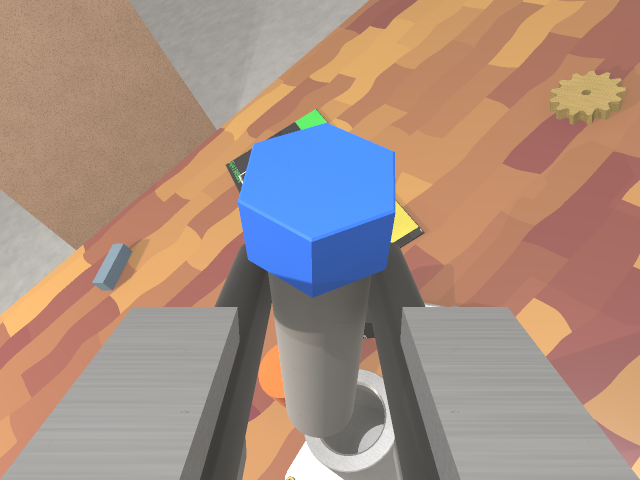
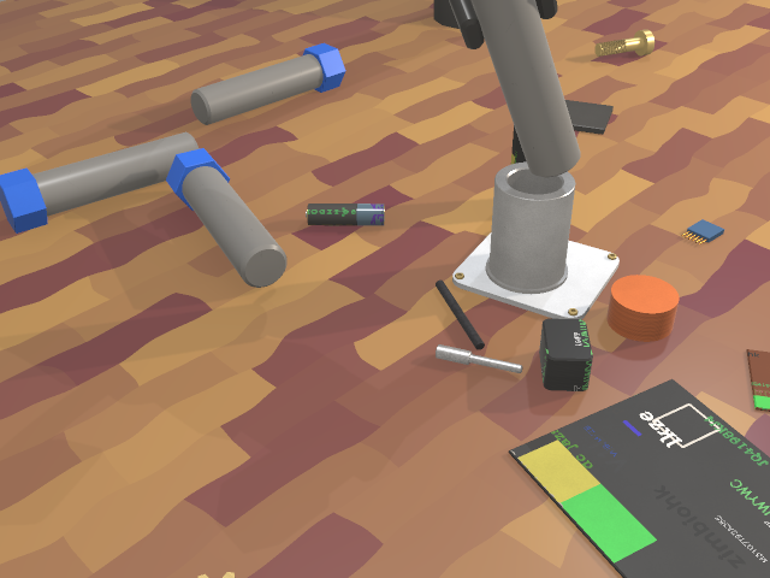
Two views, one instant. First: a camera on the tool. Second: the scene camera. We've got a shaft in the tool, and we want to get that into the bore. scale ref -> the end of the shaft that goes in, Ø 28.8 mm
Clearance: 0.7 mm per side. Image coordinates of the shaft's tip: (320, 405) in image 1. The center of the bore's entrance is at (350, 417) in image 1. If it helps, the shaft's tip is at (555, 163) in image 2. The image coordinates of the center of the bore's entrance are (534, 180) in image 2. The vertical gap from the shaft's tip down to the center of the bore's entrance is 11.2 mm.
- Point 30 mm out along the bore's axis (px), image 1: (326, 391)
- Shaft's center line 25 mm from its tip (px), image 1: (320, 380)
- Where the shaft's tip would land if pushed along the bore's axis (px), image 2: (553, 181)
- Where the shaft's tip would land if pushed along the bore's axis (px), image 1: (329, 413)

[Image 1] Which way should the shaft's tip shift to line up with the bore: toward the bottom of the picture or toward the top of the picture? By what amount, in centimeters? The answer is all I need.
0.27 cm down

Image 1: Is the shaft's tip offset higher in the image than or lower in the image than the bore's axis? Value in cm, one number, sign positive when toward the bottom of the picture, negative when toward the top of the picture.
-0.27

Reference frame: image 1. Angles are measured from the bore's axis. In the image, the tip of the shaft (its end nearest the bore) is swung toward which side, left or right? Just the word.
left

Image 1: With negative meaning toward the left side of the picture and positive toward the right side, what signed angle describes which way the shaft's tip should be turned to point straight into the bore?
+21°

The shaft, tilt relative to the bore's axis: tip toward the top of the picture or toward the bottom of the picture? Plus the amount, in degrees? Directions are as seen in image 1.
1° down
